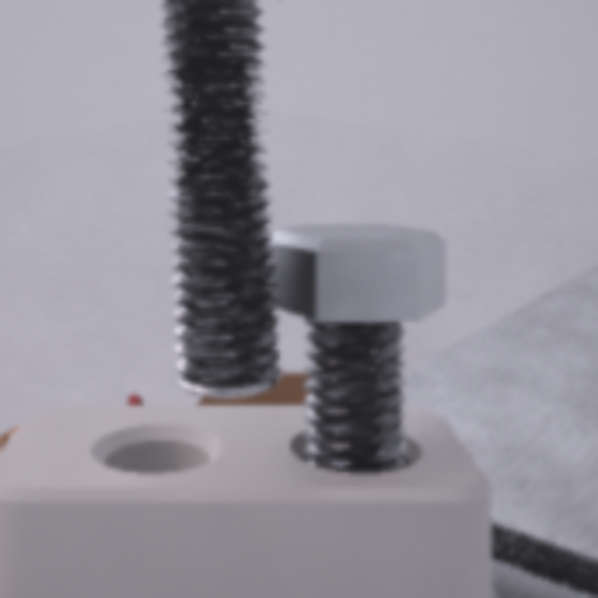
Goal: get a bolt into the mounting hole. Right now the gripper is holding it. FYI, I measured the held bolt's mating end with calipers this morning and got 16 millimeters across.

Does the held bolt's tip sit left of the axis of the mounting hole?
no

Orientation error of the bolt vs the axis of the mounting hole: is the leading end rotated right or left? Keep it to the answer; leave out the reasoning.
right

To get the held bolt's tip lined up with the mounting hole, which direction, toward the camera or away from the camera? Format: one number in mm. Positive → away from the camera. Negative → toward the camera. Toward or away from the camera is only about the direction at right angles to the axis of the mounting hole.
7.0

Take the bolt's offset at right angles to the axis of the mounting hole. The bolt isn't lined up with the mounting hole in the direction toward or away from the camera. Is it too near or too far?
Too near
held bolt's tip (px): (229, 381)
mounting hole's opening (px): (157, 446)
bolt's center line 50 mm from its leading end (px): (213, 48)
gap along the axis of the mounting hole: 12.1 mm
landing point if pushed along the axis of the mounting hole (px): (229, 463)
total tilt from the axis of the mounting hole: 3 degrees
